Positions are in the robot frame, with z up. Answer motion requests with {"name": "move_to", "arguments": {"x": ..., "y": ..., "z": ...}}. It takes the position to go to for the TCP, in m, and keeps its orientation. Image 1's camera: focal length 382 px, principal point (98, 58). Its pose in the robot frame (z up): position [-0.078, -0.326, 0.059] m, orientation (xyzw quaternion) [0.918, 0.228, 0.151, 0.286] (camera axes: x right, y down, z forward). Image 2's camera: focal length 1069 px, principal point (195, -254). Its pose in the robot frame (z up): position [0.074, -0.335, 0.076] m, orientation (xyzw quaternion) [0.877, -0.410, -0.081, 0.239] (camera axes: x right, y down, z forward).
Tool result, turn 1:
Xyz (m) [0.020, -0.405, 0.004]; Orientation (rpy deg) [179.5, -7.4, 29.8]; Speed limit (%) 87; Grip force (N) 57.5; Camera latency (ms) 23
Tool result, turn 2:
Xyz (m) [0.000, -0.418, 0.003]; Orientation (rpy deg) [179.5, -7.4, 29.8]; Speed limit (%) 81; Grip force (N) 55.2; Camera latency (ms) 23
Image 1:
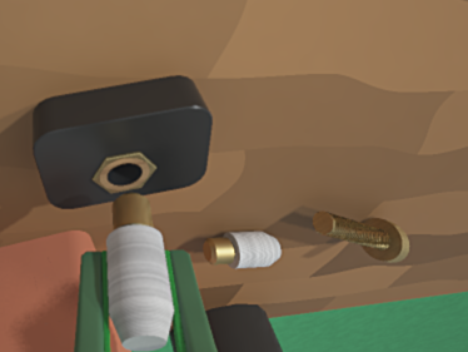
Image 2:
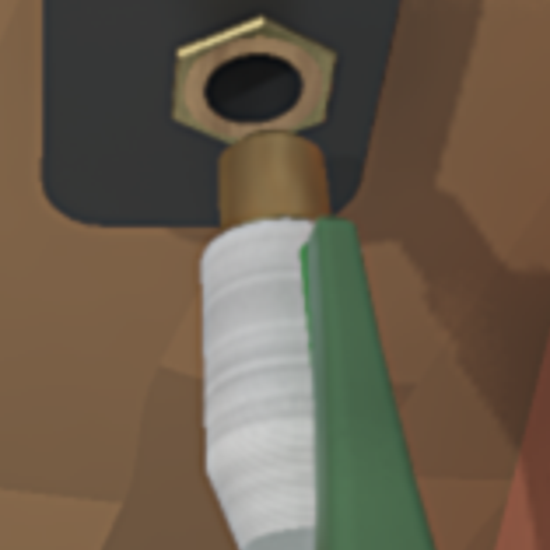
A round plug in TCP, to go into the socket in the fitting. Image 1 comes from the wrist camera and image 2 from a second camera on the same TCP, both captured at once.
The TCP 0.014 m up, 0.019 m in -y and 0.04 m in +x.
{"name": "move_to", "arguments": {"x": 0.040, "y": -0.437, "z": 0.017}}

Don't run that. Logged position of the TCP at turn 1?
[0.020, -0.405, 0.004]

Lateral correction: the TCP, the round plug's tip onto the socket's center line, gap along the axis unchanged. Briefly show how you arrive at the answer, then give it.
Now at [0.000, -0.418, 0.003]
Move by [-0.001, 0.001, 0.000]
x: 0.000 - 0.001 = -0.001
y: -0.418 + 0.001 = -0.417
z: 0.003 + 0.000 = 0.003
Answer: {"name": "move_to", "arguments": {"x": -0.001, "y": -0.417, "z": 0.003}}
